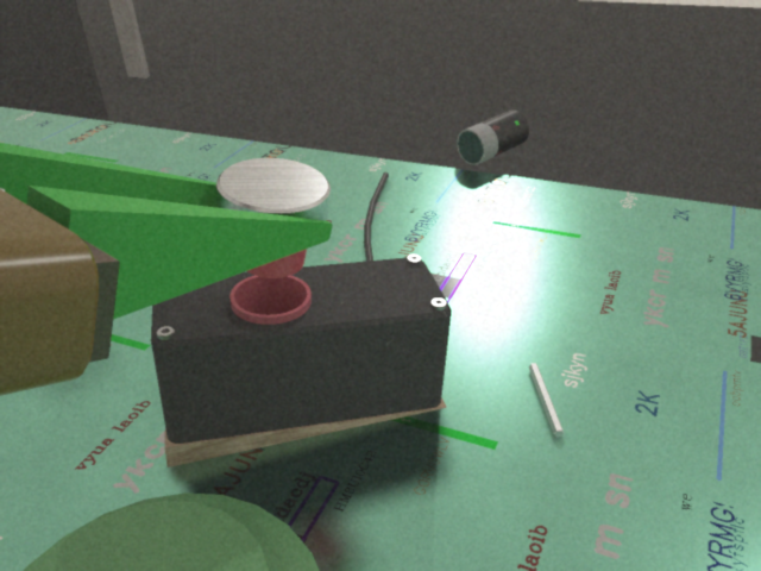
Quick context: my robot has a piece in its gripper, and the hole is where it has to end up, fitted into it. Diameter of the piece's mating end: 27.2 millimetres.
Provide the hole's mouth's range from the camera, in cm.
27.1 cm
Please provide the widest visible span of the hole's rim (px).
73 px
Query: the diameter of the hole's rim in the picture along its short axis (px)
40 px
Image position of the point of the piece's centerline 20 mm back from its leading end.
(273,211)
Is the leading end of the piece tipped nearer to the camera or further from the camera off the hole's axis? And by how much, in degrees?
further, 4°
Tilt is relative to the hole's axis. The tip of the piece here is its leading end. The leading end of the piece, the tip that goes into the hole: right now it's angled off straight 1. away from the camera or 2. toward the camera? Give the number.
1
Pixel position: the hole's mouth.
(270,294)
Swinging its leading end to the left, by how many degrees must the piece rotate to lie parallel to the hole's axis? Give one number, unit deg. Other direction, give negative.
-4
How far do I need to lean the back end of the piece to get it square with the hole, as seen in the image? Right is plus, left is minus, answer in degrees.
-4°
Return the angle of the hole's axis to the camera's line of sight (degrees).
57°
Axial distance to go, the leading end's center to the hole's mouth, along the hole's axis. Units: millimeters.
18.8 mm
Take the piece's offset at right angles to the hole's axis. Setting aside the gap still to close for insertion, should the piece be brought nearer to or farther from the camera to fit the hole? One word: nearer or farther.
farther
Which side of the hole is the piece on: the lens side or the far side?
the lens side
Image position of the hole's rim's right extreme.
(307,292)
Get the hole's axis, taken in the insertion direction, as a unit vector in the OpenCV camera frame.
[-0.04, 0.84, 0.54]
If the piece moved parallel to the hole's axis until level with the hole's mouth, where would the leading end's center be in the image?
(273,301)
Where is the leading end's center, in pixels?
(271,259)
